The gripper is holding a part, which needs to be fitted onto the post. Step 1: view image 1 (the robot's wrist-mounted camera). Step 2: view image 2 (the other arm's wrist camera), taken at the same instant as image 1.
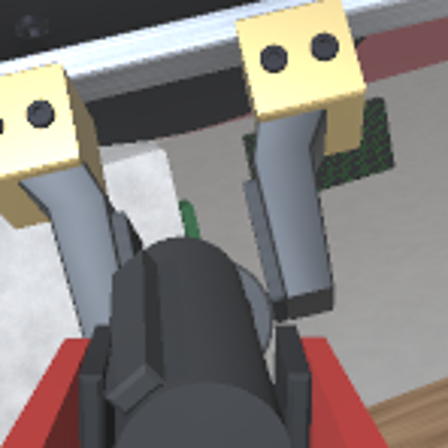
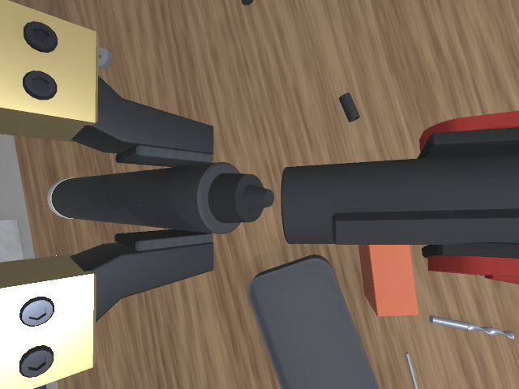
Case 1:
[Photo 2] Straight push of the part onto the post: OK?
Not yet. Swing the part's tail end 2.4° down in the image and 22.6° towards the camera, pivoting on its leading end. Move the part 2 mm up in the image and 4 mm away from the camera. Then guide it straight on.
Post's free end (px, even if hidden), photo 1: (203, 321)
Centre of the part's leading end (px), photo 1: (182, 295)
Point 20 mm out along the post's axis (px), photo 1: (191, 320)
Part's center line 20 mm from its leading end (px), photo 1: (190, 358)
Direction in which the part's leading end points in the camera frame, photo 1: [-0.13, -0.29, 0.95]
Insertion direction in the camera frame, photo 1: [-0.01, 0.08, 1.00]
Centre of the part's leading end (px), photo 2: (286, 205)
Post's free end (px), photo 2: (269, 198)
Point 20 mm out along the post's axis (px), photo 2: (359, 197)
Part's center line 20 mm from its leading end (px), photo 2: (394, 201)
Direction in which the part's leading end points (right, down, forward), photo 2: [-0.97, 0.04, 0.24]
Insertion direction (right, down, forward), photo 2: [-0.81, 0.01, 0.59]
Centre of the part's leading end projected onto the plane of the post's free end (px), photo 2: (259, 204)
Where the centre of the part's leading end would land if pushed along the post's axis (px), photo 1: (186, 296)
